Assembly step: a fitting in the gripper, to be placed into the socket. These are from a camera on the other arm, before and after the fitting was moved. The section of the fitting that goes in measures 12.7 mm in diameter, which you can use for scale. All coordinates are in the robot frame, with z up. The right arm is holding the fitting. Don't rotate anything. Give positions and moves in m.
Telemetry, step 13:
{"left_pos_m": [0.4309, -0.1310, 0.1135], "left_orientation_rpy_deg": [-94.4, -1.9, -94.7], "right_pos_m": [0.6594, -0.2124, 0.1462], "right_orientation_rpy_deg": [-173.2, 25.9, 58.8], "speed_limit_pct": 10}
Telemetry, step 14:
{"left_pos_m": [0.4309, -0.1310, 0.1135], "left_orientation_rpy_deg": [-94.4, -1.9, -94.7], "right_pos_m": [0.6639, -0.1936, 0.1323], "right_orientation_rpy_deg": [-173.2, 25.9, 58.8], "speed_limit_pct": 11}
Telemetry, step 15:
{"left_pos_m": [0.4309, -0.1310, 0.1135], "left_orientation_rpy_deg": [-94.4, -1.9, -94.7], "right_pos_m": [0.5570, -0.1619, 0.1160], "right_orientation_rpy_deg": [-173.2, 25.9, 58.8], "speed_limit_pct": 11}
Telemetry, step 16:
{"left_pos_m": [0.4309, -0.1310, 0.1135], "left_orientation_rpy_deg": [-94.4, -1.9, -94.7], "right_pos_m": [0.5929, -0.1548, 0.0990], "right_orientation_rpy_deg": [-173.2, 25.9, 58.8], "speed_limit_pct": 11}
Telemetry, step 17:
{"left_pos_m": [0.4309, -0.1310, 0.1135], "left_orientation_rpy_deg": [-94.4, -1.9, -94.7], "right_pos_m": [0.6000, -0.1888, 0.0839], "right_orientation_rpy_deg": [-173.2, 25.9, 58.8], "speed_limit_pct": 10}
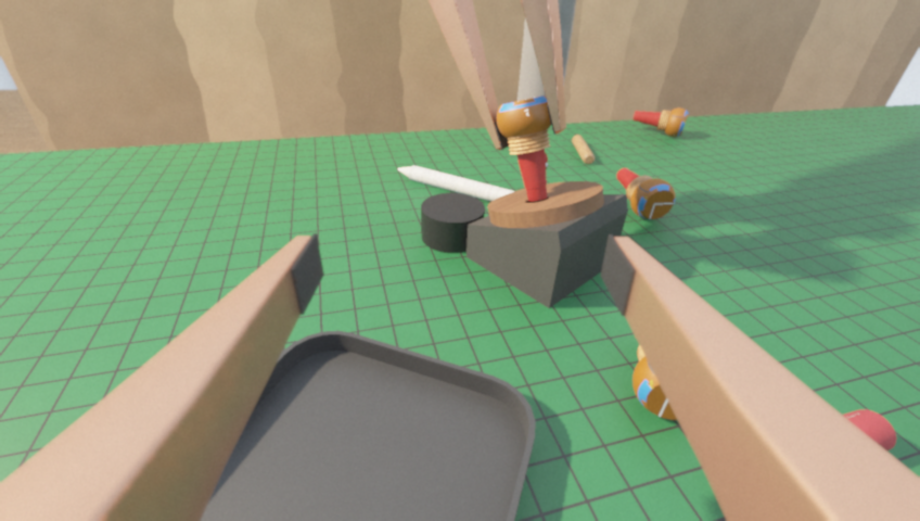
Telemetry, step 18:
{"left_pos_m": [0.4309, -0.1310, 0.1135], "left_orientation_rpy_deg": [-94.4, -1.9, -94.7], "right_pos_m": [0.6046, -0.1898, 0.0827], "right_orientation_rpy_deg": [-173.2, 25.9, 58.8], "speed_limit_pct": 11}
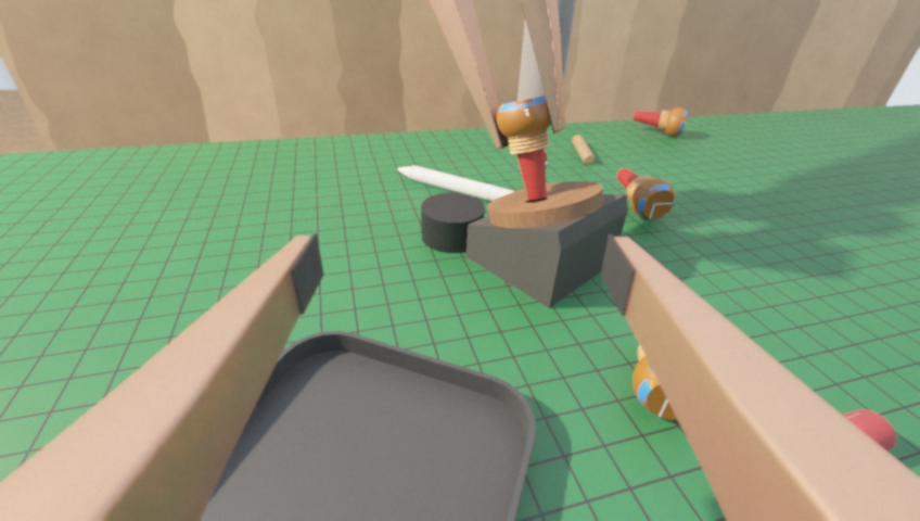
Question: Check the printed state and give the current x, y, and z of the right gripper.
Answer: [0.6046, -0.1898, 0.0827]
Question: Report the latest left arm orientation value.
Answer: [-94.4, -1.9, -94.7]
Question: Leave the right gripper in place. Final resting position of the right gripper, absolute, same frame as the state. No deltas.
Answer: [0.6046, -0.1898, 0.0827]
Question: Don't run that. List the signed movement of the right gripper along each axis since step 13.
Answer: [-0.0548, 0.0226, -0.0635]
